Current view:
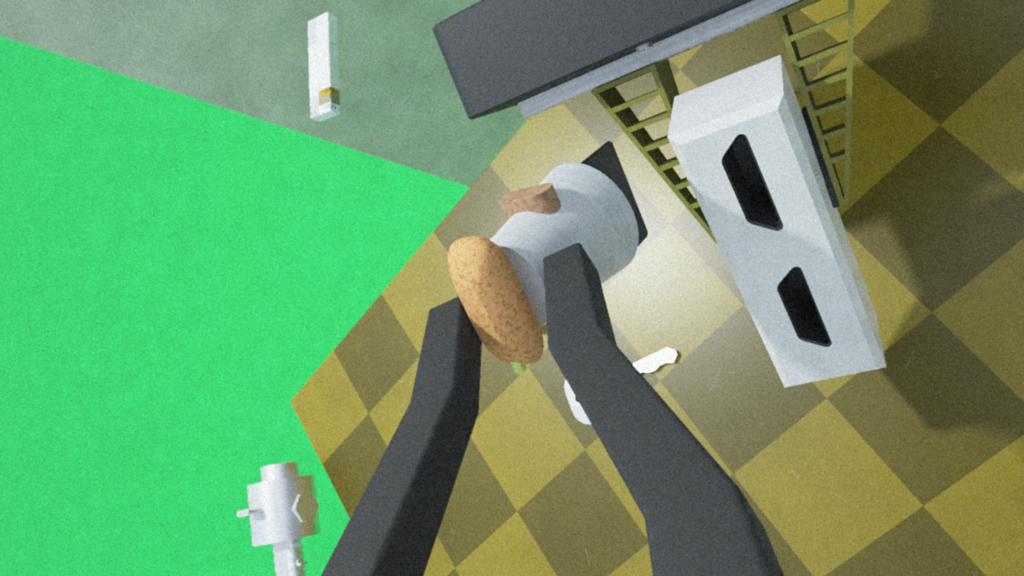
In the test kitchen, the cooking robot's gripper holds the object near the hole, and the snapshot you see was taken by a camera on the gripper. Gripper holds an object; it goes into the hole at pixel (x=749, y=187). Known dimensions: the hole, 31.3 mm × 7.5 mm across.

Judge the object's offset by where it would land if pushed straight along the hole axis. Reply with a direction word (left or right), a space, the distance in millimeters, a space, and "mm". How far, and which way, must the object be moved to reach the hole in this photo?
right 34.8 mm
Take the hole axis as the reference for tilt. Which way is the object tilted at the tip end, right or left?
Right
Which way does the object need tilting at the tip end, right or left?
Left
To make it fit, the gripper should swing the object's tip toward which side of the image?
Left
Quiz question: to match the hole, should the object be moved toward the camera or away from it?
Toward it
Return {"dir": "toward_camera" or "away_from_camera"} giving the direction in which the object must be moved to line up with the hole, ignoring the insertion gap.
{"dir": "toward_camera"}
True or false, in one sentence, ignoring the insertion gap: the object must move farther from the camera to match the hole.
False, it must not move farther from the camera.
